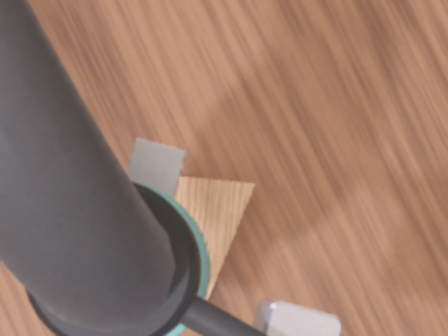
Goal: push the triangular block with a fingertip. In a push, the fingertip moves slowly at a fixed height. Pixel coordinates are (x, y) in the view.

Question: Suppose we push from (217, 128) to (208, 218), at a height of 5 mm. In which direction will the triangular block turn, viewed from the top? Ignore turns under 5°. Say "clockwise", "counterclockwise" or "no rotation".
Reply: no rotation
